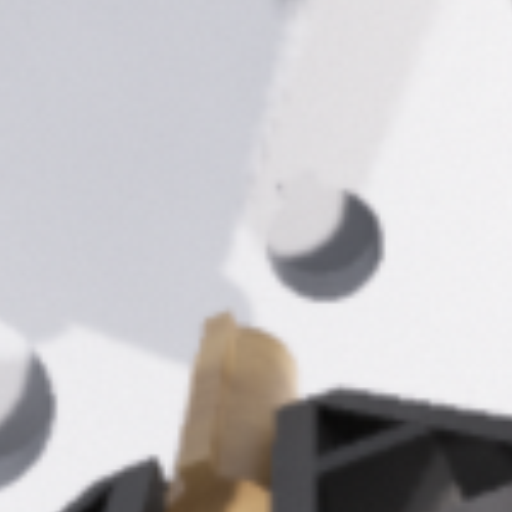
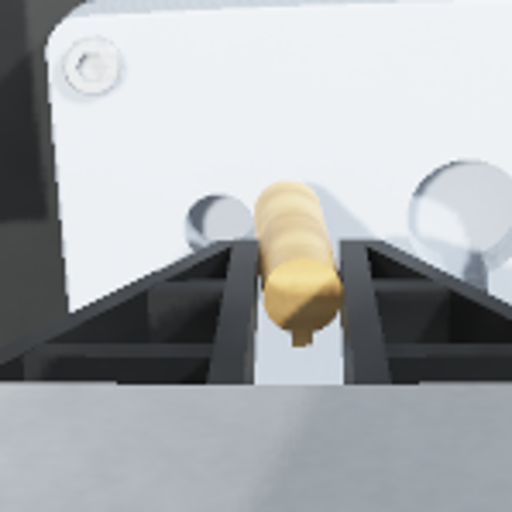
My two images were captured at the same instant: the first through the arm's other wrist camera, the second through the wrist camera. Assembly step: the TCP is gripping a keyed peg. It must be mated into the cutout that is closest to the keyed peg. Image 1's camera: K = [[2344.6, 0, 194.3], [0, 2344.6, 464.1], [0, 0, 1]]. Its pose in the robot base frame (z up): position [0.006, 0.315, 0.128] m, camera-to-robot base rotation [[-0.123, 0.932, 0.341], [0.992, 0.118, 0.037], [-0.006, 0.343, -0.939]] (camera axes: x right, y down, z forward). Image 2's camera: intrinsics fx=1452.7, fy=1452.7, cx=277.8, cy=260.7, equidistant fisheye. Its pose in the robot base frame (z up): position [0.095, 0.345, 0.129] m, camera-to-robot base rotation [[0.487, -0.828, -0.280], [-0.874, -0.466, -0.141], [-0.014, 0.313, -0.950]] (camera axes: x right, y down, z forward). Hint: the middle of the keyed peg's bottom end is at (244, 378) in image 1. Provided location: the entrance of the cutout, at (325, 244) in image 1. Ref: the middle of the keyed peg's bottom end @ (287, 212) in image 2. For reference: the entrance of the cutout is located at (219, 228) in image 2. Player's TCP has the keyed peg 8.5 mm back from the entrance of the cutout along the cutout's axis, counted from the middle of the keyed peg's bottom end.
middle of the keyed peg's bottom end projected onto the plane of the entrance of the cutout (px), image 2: (287, 191)
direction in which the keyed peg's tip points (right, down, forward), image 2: [-0.05, -0.31, 0.95]
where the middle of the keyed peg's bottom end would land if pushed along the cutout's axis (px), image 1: (243, 341)
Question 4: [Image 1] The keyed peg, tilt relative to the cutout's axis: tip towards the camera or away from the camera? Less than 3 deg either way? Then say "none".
none
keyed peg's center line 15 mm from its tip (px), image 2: (295, 254)
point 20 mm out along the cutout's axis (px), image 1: (340, 326)
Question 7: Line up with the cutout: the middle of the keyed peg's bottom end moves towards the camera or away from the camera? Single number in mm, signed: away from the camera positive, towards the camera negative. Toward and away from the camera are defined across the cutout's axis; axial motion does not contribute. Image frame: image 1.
-6.4
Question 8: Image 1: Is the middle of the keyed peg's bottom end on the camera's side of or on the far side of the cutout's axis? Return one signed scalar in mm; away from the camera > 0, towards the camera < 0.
+6.4
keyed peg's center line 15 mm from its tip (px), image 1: (235, 457)
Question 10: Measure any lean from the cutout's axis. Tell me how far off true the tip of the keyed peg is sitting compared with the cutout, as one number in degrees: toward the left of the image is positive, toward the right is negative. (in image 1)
-3°
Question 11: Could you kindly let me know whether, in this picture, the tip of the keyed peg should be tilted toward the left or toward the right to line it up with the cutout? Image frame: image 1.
The tip should be tilted toward the left.
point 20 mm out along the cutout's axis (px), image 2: (209, 284)
